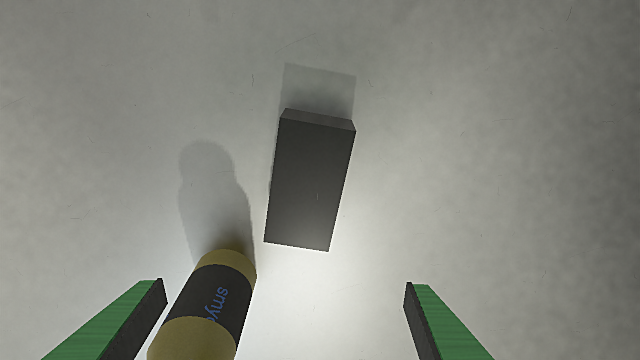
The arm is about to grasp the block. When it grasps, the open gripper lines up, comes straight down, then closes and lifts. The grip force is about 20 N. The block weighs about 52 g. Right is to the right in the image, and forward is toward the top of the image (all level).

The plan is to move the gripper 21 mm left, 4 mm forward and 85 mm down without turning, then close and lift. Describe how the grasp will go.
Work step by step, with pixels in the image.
Open fingertips: (198, 173) and (329, 175)
Their height above the table: 4 mm
Way in: a finger hits the block at (333, 181).
Answer: A finger hits the block on the way in.

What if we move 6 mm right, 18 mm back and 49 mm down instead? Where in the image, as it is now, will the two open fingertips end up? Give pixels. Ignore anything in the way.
(232, 246) and (386, 249)

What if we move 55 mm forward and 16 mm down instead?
(155, 97) and (410, 100)

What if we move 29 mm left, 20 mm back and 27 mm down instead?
(134, 282) and (311, 284)

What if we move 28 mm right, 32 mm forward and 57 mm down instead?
(277, 138) and (444, 140)
